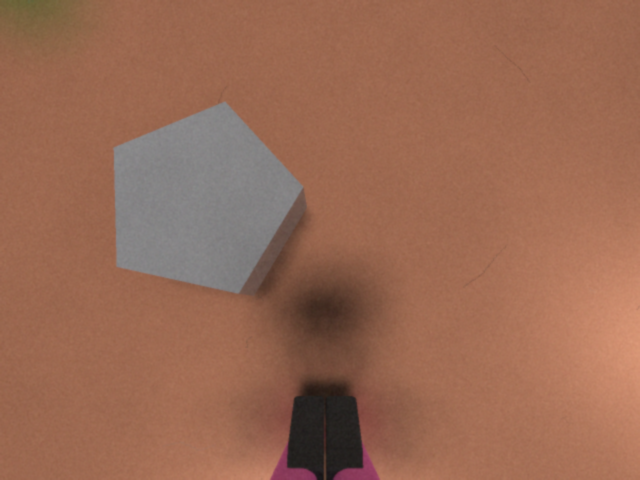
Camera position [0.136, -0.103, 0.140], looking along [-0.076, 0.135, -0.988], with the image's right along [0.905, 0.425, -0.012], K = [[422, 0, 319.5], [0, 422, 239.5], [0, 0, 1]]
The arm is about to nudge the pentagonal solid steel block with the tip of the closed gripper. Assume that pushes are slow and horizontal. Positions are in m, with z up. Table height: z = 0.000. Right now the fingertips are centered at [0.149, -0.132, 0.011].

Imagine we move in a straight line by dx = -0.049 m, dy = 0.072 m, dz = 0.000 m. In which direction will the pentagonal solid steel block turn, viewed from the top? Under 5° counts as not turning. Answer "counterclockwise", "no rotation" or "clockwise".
counterclockwise

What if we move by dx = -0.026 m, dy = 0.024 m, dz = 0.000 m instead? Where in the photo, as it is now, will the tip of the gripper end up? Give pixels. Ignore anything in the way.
[280, 304]
